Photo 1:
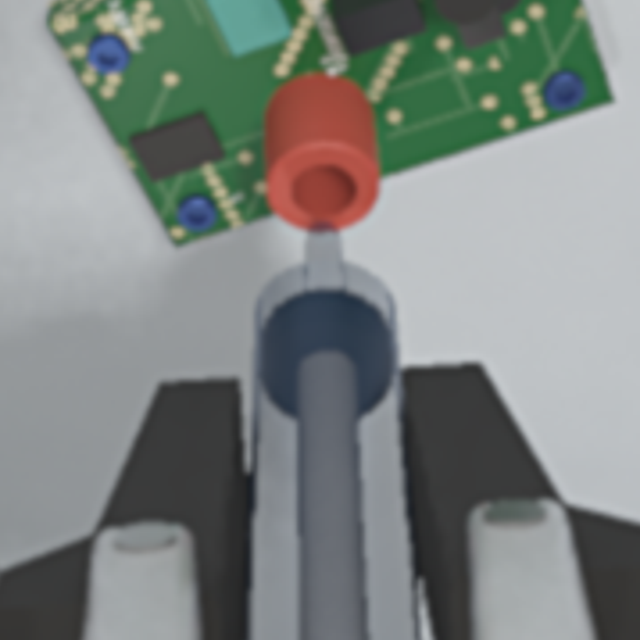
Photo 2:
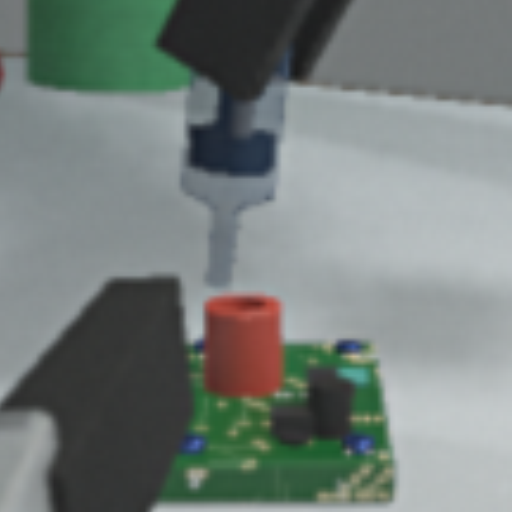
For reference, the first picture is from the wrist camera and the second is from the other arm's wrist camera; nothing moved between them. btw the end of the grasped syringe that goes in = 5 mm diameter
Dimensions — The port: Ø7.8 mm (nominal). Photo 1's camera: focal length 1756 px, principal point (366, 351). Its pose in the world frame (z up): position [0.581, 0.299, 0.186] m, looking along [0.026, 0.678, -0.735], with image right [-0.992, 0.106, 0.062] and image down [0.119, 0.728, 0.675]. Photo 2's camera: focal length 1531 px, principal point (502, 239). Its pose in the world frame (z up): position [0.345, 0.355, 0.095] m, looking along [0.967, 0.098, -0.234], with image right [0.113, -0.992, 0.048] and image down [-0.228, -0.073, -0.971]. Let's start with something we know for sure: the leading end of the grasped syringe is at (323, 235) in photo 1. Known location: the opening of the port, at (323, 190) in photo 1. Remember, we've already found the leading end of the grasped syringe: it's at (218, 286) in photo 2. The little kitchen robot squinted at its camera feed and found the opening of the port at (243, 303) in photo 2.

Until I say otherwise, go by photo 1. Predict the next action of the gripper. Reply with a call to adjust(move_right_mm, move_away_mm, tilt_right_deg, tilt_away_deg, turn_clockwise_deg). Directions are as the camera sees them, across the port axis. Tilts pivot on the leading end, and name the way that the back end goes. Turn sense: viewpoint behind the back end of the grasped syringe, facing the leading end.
adjust(0.4, -4.6, 1, 5, 0)
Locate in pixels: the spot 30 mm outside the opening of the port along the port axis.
(336, 365)
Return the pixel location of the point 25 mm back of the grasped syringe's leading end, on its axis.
(326, 366)
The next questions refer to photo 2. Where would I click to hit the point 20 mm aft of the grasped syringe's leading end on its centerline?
(229, 170)
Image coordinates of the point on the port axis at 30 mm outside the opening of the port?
(244, 127)
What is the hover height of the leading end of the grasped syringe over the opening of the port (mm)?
2.5
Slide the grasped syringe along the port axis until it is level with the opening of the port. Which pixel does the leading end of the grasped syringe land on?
(218, 300)
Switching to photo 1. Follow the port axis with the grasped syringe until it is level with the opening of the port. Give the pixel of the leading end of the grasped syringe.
(322, 221)
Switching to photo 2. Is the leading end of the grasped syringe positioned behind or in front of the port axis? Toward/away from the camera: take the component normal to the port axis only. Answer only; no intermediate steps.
Behind
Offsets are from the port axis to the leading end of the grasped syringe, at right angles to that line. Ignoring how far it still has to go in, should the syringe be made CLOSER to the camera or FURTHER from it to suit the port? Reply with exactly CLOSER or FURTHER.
CLOSER
